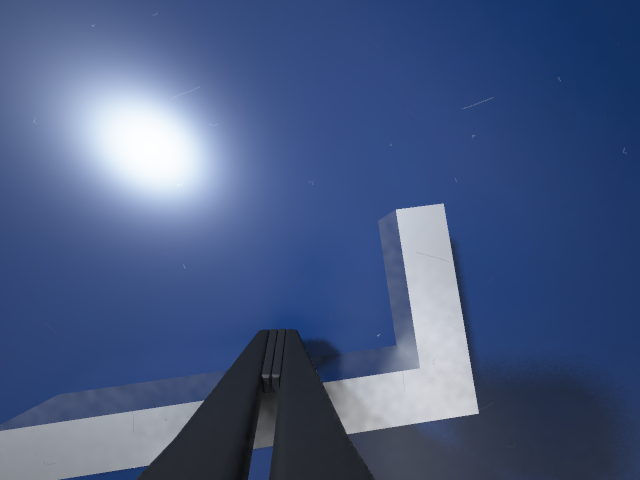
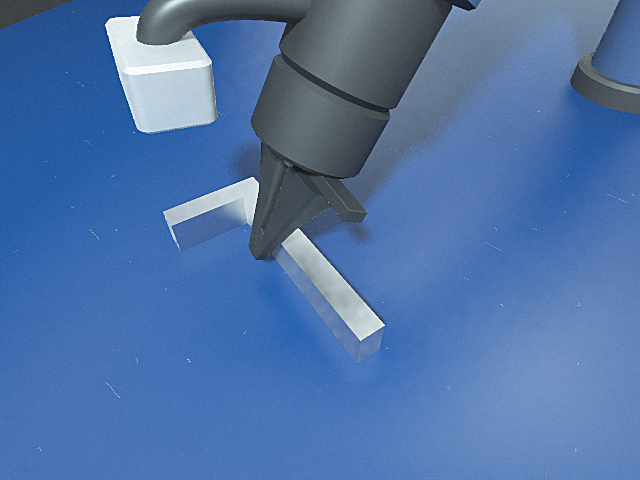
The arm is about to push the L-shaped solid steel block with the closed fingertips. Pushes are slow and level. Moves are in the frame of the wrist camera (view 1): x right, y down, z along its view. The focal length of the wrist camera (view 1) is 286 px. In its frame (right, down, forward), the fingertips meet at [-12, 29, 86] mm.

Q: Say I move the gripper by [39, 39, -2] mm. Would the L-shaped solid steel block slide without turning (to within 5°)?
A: No.
